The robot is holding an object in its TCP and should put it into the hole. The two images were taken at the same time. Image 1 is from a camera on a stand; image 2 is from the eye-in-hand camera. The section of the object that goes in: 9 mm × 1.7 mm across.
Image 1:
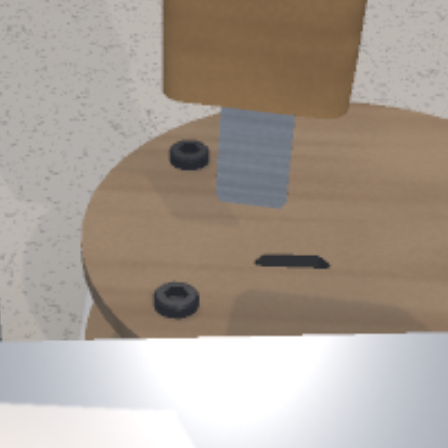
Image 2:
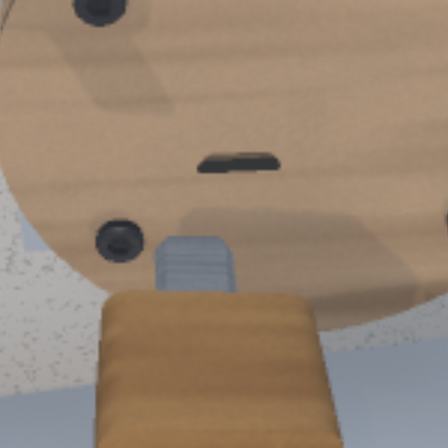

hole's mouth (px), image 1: [292, 260]
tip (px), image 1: [251, 202]
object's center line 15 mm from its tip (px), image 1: [259, 95]
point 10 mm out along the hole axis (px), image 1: [297, 196]
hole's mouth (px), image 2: [238, 162]
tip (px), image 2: [193, 240]
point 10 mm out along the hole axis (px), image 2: [244, 216]
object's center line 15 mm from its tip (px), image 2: [201, 333]
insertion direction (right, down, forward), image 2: [-0.06, -0.57, 0.82]
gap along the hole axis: 10.7 mm
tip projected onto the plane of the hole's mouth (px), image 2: [190, 182]
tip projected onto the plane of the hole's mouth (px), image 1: [247, 270]
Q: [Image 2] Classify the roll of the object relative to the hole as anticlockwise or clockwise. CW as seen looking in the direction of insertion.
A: clockwise
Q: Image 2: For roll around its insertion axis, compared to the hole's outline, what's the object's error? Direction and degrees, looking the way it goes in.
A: Clockwise 7°
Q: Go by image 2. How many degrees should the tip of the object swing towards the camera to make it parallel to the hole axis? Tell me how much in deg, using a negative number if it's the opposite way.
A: 0
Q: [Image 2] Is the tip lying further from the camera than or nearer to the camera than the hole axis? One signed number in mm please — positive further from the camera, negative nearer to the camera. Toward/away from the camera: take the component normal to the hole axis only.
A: 2.4
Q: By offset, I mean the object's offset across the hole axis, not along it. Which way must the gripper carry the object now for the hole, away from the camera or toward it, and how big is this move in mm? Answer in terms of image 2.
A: Toward the camera, 2.4 mm.
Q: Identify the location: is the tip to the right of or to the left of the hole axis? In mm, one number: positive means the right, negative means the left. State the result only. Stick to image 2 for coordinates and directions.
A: -6.0
